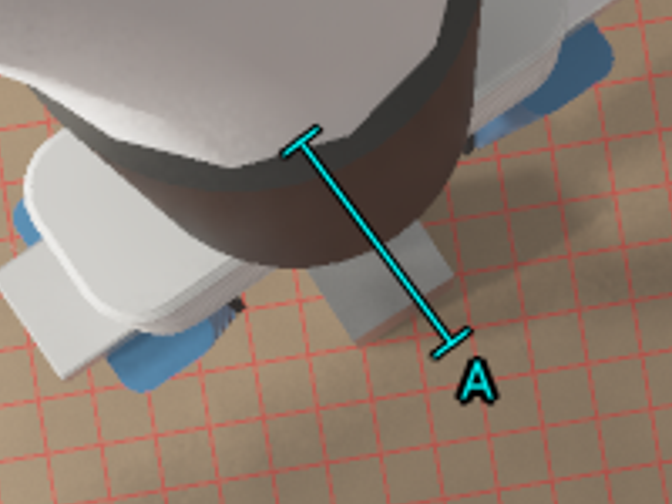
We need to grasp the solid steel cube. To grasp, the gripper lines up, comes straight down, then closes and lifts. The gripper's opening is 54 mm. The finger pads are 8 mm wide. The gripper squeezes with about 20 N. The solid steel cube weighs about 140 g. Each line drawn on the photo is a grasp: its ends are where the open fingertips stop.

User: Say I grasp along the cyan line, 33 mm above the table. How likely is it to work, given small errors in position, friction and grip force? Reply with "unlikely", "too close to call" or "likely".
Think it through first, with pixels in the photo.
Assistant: Open fingertips: [300, 141] and [451, 343]
Way in: clear.
Between the pads: nothing. They close 6 mm short of it.
Answer: unlikely
